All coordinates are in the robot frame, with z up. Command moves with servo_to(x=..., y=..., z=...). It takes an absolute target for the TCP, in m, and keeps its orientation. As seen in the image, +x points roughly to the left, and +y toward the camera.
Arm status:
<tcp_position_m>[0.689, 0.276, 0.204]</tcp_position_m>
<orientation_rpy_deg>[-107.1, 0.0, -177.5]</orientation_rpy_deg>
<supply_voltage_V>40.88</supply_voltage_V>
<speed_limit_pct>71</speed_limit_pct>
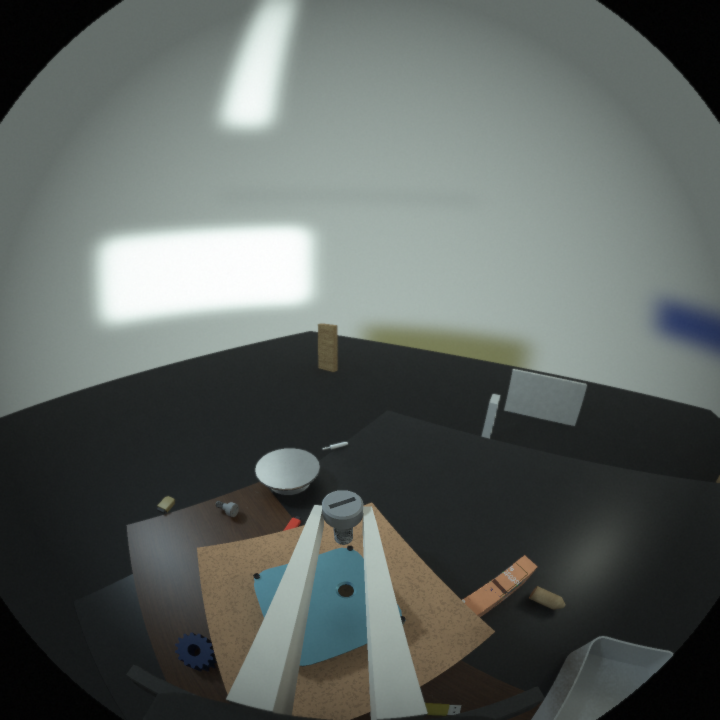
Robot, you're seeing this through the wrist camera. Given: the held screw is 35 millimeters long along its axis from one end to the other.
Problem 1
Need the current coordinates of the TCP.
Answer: [0.689, 0.276, 0.204]
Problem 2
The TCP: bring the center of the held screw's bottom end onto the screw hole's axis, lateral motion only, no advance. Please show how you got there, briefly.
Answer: Now at [0.689, 0.276, 0.204]
Move by [0.000, 0.001, 0.000]
x: 0.689 + 0.000 = 0.689
y: 0.276 + 0.001 = 0.277
z: 0.204 + 0.000 = 0.204
Answer: servo_to(x=0.689, y=0.277, z=0.204)
